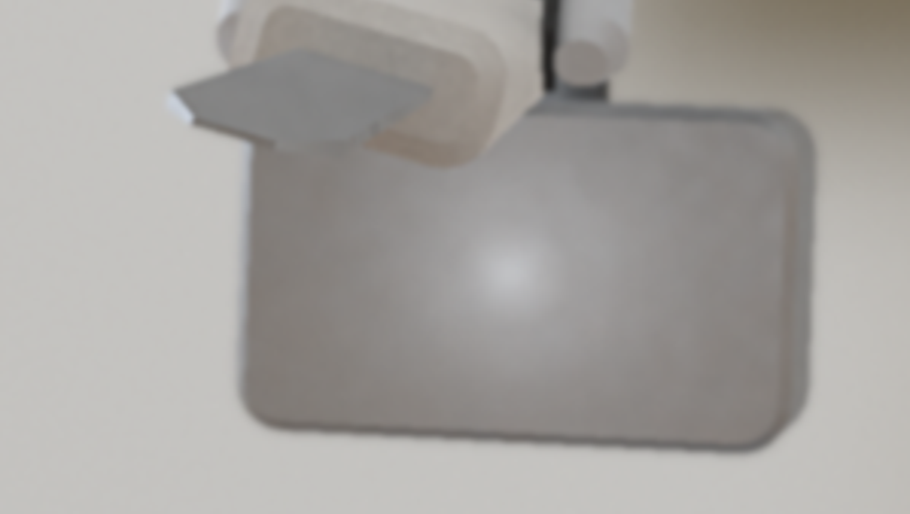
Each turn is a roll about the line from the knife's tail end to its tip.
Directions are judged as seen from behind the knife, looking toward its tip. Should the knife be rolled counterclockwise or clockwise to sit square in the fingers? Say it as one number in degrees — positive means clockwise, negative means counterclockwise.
15

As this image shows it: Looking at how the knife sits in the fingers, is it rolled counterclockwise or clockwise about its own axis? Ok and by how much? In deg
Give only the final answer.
Clockwise, 15 degrees

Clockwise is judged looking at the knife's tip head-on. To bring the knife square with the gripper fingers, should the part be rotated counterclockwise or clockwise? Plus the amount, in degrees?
Counterclockwise, 15 degrees

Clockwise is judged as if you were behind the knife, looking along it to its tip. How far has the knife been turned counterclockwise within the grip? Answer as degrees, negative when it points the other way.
15
